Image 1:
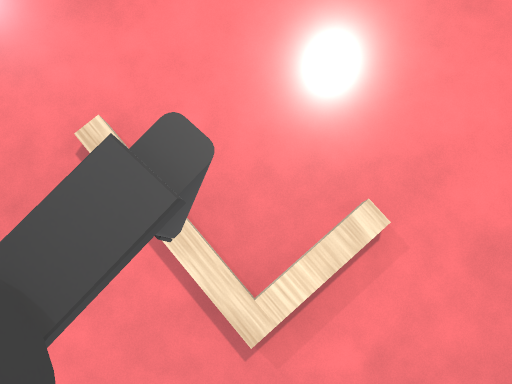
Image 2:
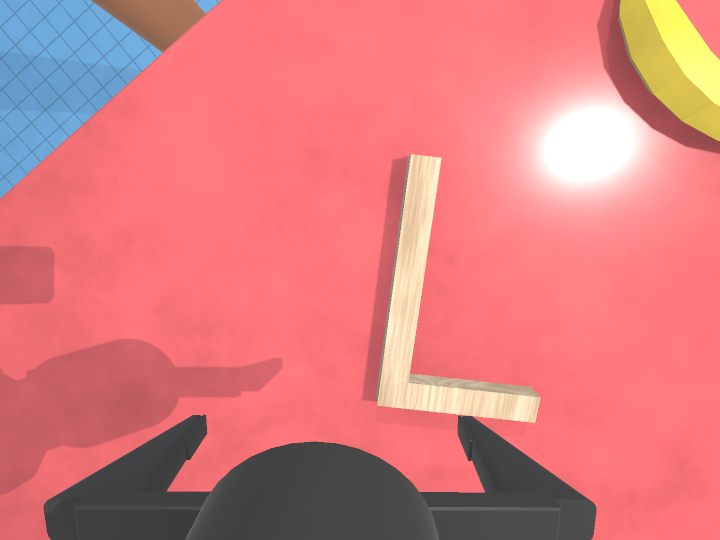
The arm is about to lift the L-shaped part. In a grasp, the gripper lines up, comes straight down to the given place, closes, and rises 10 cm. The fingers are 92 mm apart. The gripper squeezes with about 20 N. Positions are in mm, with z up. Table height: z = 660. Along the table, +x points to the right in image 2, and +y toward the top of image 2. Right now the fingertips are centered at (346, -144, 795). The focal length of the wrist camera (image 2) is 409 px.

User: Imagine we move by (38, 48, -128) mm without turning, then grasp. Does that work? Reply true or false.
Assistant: true

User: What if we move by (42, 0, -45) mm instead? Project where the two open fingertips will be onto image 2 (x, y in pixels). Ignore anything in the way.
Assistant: (331, 372) and (524, 372)

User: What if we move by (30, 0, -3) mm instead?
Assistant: (290, 419) and (536, 420)

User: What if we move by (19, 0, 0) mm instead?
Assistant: (258, 423) and (508, 424)
